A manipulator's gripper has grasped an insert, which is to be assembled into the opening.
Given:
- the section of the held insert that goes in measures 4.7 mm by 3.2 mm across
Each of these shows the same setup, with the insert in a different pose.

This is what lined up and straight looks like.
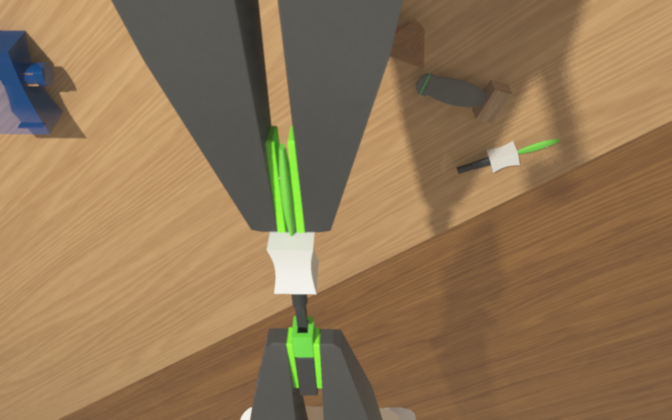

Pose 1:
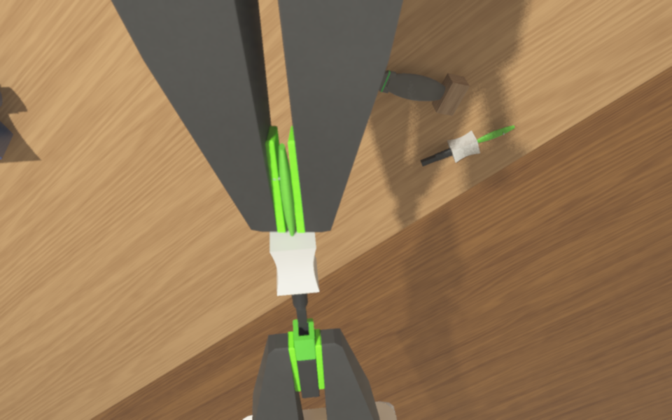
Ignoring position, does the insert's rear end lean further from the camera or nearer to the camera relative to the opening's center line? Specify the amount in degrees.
0°

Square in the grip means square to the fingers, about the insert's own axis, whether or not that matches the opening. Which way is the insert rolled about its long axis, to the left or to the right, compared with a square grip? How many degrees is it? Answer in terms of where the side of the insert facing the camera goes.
7° right

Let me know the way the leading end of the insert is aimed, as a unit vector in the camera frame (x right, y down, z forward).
[0.02, 0.73, 0.68]

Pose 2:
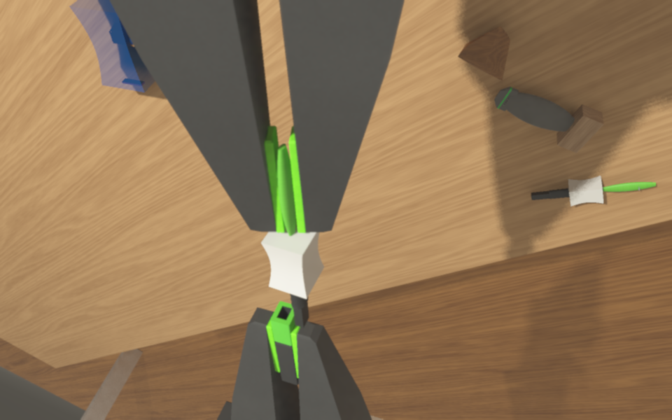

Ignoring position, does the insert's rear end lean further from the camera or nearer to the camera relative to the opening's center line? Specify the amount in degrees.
0°

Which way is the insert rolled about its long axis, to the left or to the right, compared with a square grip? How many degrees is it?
21° left

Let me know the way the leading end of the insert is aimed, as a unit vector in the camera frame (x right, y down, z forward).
[0.02, 0.73, 0.68]

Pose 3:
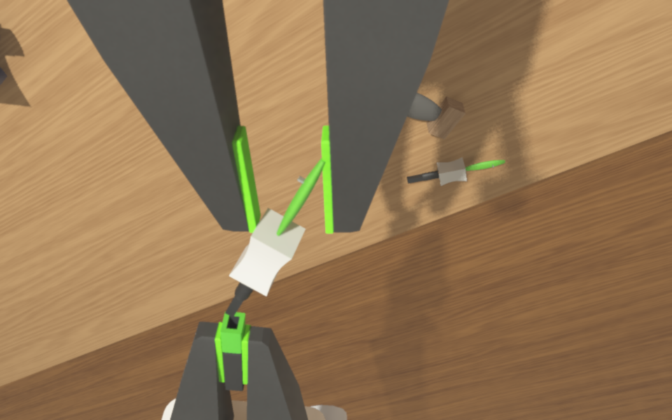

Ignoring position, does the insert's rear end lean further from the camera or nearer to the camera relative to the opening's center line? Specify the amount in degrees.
5° nearer

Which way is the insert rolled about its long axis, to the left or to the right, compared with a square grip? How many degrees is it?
14° left

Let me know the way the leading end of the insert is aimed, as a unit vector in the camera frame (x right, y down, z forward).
[-0.45, 0.64, 0.63]

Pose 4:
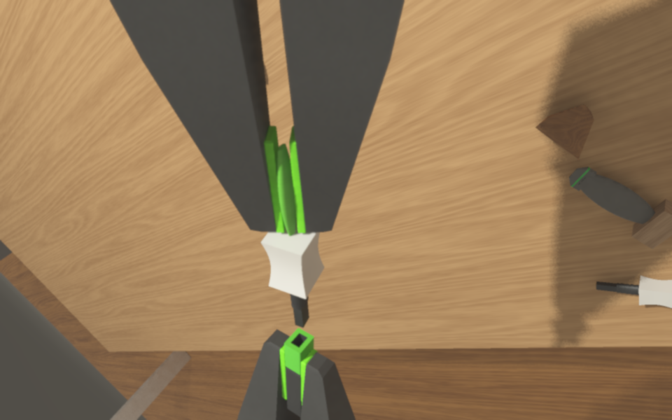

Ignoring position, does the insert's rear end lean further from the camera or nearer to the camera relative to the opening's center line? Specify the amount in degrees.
5° nearer

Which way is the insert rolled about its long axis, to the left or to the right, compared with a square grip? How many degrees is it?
22° left

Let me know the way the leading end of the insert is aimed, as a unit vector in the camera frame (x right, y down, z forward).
[0.02, 0.73, 0.68]

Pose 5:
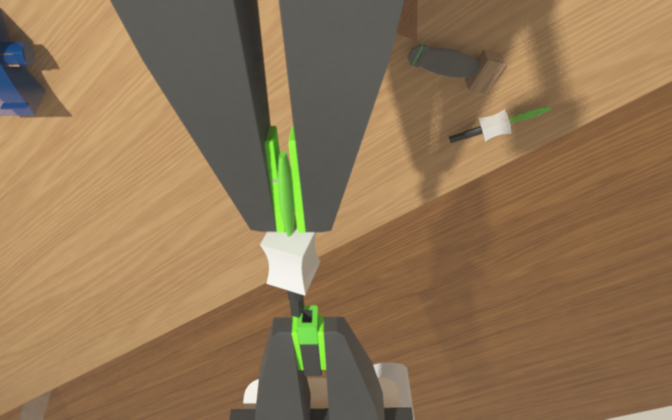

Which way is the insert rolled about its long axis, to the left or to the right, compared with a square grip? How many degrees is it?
17° left

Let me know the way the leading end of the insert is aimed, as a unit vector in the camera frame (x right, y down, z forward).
[-0.01, 0.67, 0.74]

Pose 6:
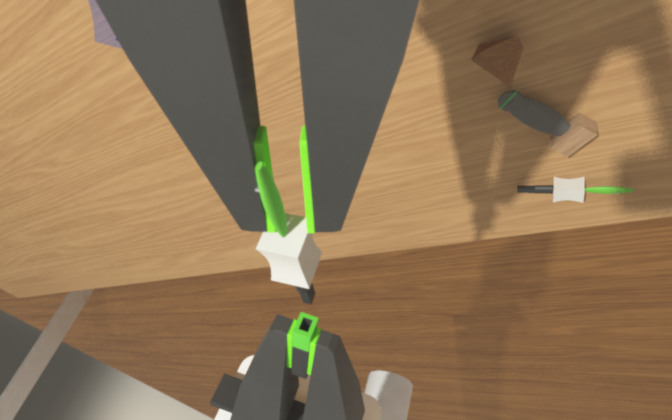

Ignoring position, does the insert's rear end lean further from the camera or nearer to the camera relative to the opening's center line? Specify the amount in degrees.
5° nearer

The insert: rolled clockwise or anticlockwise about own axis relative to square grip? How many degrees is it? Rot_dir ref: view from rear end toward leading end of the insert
15° clockwise

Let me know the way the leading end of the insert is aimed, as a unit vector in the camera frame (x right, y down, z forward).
[0.12, 0.57, 0.81]

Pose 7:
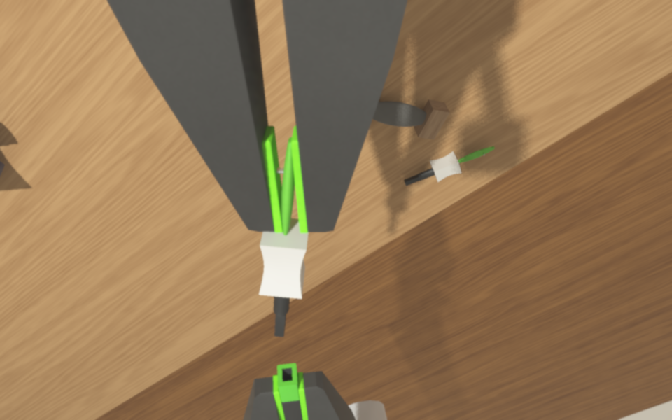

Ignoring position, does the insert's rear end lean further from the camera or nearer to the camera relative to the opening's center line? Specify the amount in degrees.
5° further

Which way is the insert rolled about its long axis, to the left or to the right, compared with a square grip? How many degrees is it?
0°

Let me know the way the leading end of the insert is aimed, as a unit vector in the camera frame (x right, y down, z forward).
[-0.11, 0.79, 0.60]
